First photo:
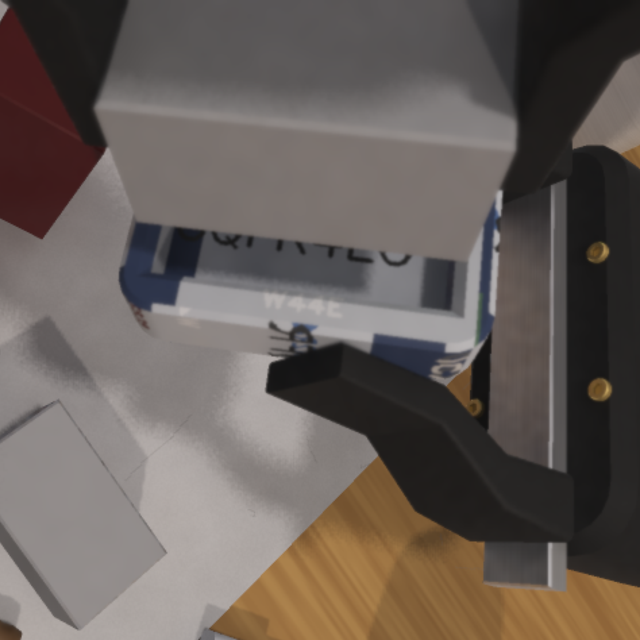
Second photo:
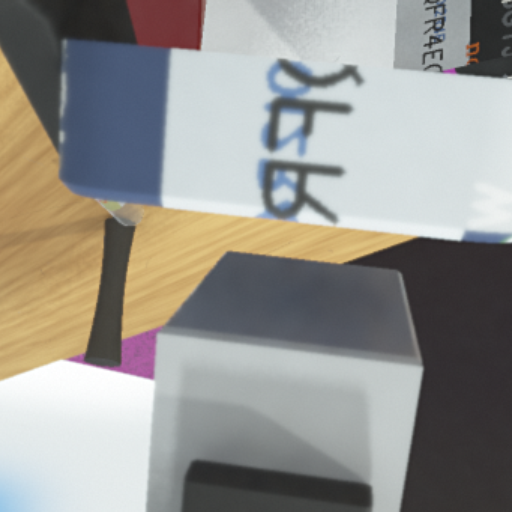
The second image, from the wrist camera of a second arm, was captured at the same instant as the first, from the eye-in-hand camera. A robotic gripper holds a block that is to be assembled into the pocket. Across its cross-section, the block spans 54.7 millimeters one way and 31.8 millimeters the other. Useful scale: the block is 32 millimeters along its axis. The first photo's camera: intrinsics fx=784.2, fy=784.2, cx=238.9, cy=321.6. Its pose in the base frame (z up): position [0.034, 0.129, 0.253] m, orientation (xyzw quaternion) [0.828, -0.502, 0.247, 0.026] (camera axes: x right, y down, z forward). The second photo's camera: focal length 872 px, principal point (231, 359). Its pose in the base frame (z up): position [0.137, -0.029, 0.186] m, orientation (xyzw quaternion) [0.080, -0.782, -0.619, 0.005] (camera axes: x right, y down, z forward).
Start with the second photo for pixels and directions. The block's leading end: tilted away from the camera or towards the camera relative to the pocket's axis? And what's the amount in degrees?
0°
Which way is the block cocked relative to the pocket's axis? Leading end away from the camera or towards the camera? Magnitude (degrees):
0°
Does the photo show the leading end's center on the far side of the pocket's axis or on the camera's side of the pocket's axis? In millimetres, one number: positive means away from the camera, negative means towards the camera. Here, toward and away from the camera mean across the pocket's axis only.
0.0
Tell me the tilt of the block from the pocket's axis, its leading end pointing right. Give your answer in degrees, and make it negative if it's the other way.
0
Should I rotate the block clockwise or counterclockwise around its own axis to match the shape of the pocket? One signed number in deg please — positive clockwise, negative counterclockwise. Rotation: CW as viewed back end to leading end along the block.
0
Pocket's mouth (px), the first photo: (310, 208)
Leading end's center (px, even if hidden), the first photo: (311, 162)
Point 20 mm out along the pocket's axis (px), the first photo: (311, 147)
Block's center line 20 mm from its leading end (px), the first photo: (312, 86)
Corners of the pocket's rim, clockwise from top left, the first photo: (184, 122), (466, 151), (453, 307), (149, 267)
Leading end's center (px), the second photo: (302, 292)
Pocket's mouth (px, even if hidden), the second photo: (315, 188)
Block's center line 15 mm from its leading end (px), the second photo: (291, 388)
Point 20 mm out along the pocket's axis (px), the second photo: (299, 323)
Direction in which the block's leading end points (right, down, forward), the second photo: [0.09, -0.95, -0.30]
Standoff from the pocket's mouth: 15.4 mm
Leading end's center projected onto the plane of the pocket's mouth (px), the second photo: (315, 188)
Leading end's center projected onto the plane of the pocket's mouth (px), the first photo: (310, 208)
